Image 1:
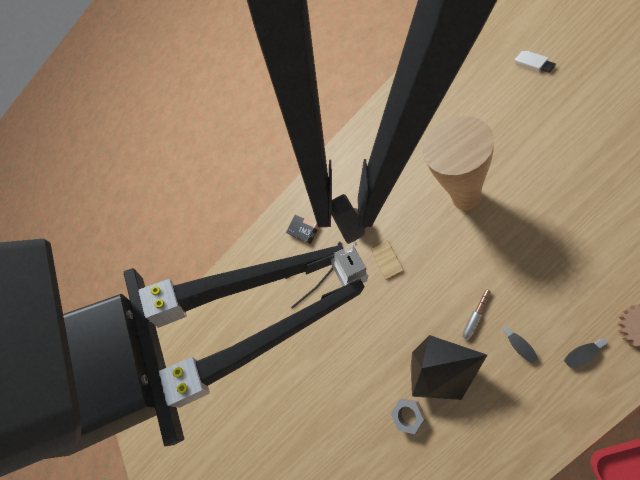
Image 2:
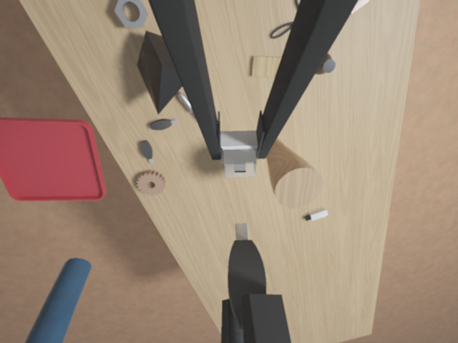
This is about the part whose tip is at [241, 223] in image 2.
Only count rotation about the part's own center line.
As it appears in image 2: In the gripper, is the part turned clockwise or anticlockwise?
anticlockwise
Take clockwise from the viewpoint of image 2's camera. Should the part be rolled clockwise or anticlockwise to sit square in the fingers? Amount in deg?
clockwise, 24.4 degrees
